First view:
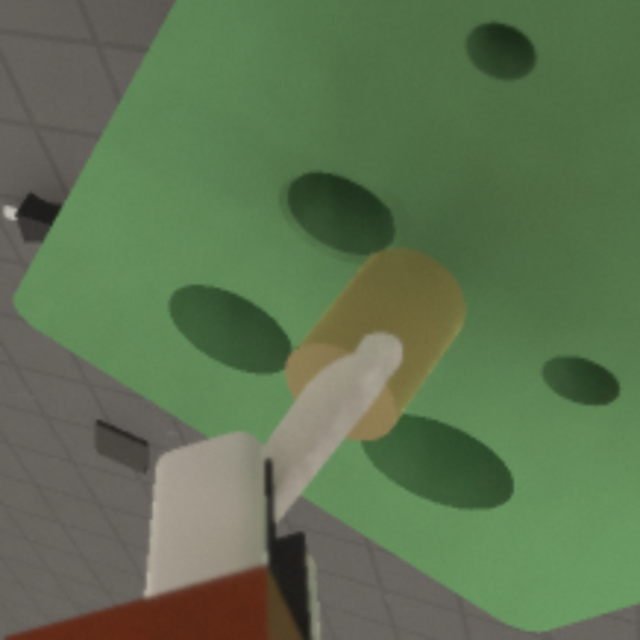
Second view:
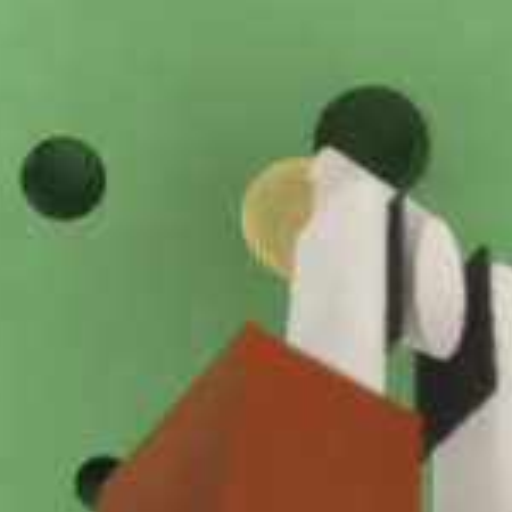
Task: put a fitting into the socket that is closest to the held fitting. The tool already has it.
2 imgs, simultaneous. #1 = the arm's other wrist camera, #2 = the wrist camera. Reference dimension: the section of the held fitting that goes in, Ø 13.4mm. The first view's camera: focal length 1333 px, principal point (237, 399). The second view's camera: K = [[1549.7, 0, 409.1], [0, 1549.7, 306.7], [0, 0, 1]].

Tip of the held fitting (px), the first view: (413, 293)
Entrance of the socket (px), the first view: (338, 219)
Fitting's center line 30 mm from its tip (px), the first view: (285, 465)
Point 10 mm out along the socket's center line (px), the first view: (306, 280)
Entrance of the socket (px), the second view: (372, 144)
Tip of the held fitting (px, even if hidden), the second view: (296, 215)
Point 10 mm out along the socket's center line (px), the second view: (382, 143)
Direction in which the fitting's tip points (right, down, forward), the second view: [-0.33, -0.19, 0.93]
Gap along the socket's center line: 8.1 mm
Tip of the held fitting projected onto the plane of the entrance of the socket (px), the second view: (292, 213)
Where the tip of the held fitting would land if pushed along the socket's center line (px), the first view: (438, 242)
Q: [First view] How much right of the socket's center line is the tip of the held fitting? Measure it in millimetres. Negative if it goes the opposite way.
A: 11.9
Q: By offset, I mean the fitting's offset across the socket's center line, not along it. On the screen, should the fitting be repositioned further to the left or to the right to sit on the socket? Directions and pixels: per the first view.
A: It should be repositioned further to the left.
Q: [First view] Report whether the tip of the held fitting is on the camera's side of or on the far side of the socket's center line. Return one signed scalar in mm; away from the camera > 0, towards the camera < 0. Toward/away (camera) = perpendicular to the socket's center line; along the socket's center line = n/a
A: -4.6
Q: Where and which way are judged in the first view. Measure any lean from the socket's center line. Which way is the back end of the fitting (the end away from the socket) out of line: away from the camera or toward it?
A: Toward it
